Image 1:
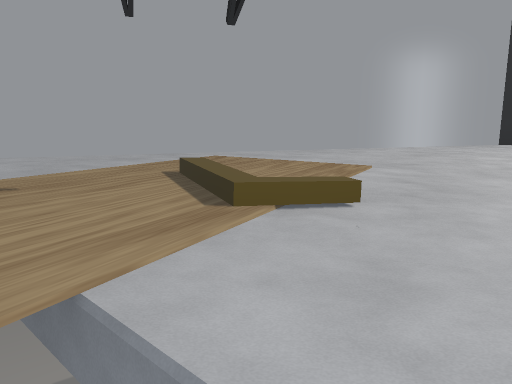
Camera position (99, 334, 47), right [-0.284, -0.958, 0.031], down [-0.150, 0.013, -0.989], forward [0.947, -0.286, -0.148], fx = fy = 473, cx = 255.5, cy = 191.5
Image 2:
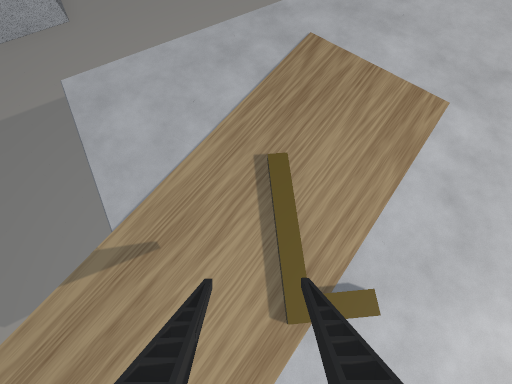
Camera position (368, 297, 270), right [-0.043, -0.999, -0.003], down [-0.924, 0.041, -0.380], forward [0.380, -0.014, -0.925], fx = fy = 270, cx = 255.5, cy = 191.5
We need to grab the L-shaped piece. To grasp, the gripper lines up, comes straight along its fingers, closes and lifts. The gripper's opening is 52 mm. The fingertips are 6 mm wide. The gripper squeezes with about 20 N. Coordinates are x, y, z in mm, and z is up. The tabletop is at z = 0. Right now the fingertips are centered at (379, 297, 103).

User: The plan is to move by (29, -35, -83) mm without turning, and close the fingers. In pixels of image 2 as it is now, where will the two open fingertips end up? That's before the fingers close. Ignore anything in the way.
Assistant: (264, 254) and (321, 254)

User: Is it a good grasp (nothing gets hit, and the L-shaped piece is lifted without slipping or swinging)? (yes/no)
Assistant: no
